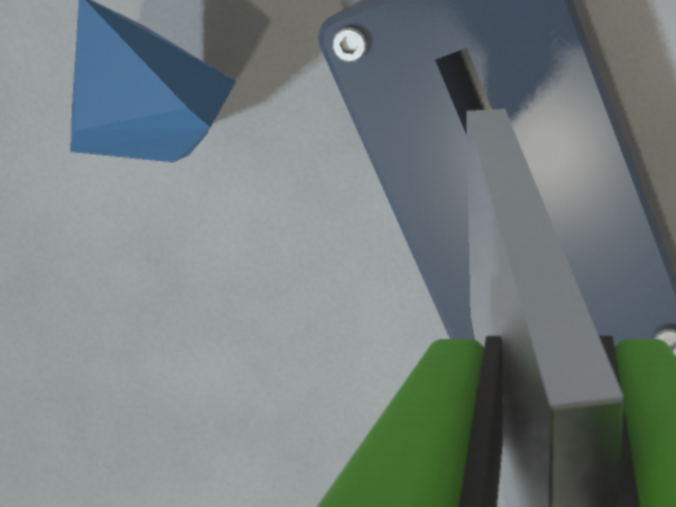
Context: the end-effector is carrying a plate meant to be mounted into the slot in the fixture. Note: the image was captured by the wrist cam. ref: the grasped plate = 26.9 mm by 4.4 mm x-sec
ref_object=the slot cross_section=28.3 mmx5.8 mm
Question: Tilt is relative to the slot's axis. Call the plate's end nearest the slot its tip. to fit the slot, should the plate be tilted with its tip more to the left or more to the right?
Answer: right

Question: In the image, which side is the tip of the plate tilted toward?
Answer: Left

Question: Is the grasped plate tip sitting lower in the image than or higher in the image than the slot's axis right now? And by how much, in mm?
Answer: Higher, 1.4 mm

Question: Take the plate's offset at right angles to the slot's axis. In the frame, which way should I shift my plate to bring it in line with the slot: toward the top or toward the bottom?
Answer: bottom

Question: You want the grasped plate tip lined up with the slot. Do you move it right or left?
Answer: Left

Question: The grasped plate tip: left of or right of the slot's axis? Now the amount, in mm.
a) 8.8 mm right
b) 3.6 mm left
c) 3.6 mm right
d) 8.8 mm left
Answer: c

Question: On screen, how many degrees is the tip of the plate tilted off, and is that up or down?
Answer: 6°, up

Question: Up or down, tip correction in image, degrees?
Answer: Down 6°

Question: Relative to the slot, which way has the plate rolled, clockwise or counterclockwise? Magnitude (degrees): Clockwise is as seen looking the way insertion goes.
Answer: Clockwise, 21°

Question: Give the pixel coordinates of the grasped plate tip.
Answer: [487, 215]

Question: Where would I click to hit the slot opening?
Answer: [481, 129]

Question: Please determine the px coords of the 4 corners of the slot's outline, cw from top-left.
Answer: [434, 59], [466, 47], [527, 196], [496, 207]

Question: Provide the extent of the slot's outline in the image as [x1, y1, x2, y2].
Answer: [434, 47, 527, 207]

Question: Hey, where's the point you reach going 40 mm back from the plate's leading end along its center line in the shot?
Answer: [549, 452]

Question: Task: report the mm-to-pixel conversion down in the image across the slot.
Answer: 5.6

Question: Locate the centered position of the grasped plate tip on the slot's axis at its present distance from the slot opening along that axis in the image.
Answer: [457, 226]

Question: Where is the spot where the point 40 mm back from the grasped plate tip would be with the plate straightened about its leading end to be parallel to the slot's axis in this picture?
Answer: [455, 406]

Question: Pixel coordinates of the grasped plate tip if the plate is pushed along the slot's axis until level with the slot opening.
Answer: [502, 121]
